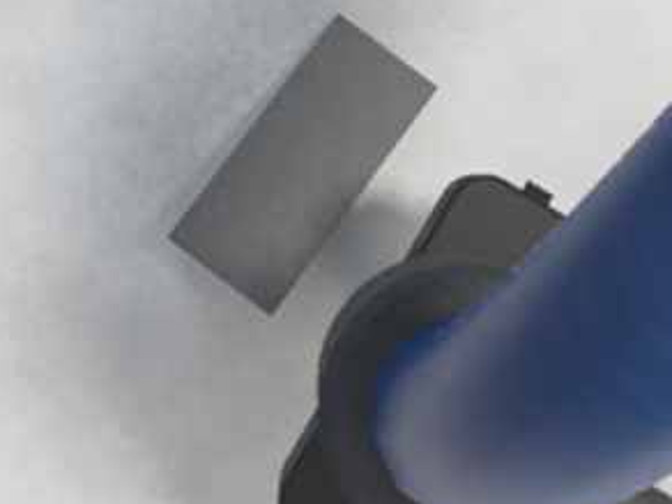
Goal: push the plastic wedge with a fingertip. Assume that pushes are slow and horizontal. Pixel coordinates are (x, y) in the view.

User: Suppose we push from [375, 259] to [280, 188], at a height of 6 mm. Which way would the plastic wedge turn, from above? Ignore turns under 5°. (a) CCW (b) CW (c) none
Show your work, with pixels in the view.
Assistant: In the view, it goes mostly left.
The center of mass is at [282, 191].
The push's line passes through the center of mass.
Pushing left, through the center of mass, slides it with almost no turn.
Answer: c
